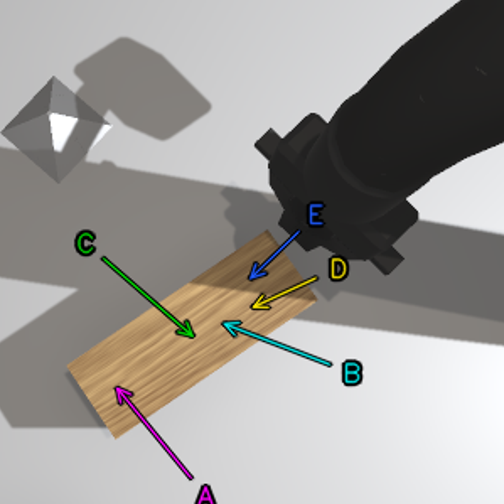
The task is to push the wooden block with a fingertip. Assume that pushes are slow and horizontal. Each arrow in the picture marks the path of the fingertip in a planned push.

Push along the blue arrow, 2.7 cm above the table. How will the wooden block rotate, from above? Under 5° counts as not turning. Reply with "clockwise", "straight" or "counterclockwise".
straight
